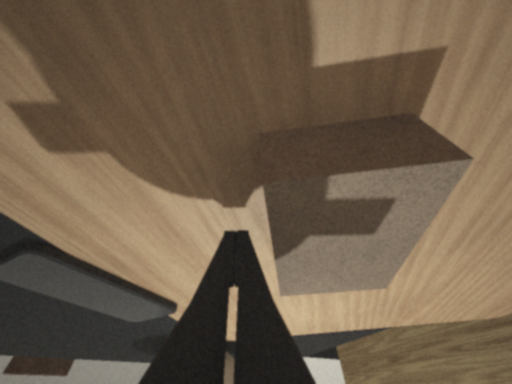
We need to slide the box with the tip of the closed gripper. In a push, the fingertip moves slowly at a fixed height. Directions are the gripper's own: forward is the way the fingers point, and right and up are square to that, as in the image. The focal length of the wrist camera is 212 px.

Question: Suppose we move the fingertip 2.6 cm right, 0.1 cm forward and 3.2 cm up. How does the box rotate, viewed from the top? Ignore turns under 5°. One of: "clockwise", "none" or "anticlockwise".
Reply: clockwise

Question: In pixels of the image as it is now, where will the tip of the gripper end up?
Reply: (288, 191)

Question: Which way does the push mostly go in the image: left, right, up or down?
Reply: right

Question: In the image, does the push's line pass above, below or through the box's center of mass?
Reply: Above it
